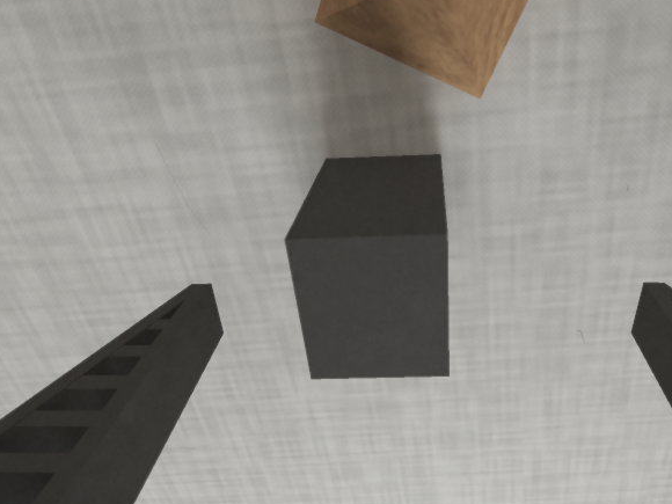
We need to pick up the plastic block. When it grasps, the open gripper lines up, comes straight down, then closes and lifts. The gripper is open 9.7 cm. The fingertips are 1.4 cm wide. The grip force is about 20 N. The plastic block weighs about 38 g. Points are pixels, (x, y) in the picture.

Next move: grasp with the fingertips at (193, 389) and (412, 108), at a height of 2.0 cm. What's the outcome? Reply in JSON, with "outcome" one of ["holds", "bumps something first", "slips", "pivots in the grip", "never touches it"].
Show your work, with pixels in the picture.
Way in: clear.
The fingers overlap it by 2.4 cm from their tips.
They meet a corner or a slope.
That's too steep for friction to hold.
Answer: {"outcome": "slips"}
